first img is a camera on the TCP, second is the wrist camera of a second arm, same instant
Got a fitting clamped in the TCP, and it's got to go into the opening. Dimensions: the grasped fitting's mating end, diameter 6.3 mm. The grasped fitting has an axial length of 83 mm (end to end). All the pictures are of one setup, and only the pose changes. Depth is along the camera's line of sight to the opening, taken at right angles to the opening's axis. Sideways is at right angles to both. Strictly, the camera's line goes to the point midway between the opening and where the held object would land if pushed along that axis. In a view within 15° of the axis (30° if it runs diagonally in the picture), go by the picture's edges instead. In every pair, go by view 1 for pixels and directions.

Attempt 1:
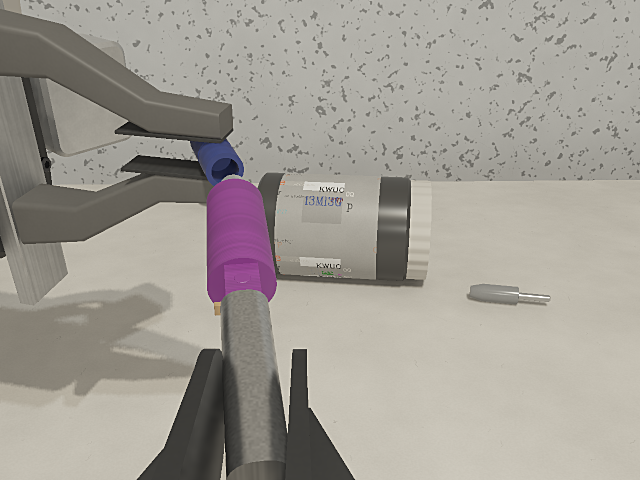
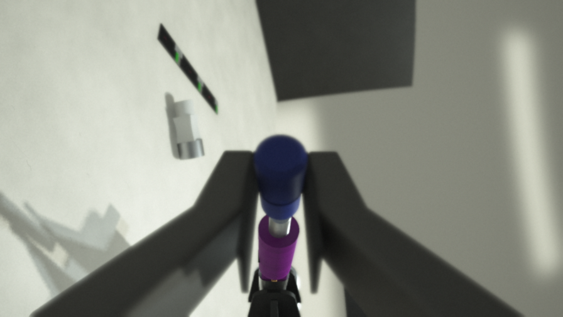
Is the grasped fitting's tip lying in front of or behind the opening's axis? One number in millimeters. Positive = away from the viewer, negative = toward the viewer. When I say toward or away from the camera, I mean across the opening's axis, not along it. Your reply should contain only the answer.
0

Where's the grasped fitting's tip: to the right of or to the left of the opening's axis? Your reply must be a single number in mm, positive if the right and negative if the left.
0

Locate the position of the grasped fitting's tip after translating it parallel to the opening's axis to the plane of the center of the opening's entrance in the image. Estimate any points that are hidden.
(224, 170)

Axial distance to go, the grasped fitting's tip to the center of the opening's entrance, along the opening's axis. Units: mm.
10 mm

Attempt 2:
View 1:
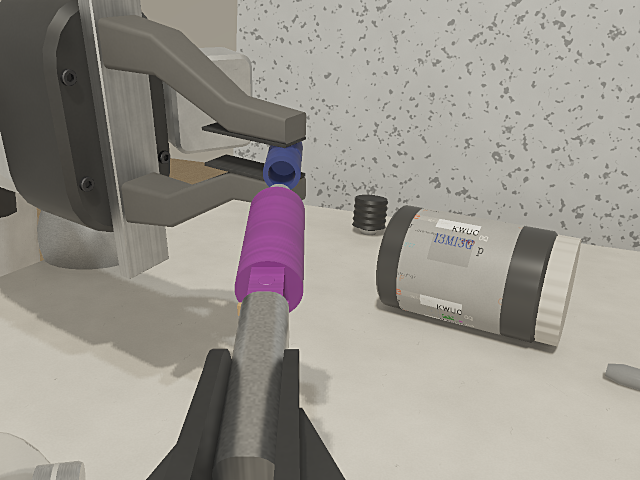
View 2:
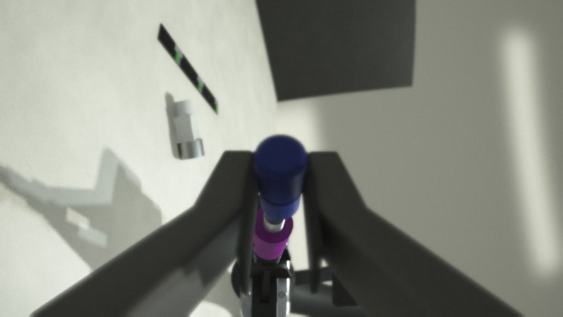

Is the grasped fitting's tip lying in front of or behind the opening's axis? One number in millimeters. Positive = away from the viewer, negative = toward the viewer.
1

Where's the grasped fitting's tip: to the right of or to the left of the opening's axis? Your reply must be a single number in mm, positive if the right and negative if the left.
0

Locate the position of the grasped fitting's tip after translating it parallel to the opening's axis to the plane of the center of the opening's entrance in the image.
(281, 179)

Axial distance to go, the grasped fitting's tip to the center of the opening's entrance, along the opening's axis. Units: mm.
11 mm

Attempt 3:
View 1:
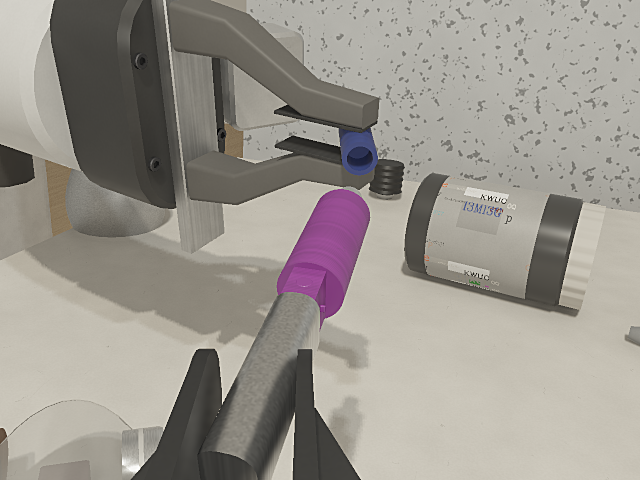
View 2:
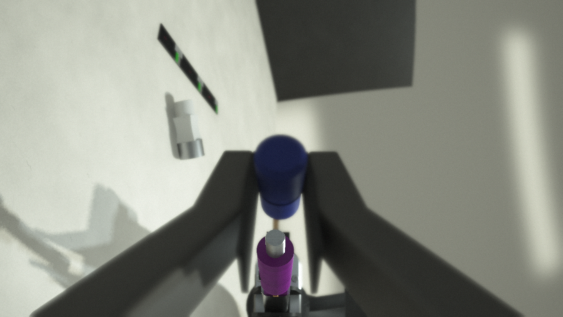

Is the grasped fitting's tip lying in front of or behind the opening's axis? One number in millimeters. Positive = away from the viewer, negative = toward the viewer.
1

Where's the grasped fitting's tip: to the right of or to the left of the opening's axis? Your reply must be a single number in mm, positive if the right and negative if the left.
-4

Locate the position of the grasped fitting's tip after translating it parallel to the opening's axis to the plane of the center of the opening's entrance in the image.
(345, 163)

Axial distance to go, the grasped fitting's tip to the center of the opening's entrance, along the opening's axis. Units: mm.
21 mm
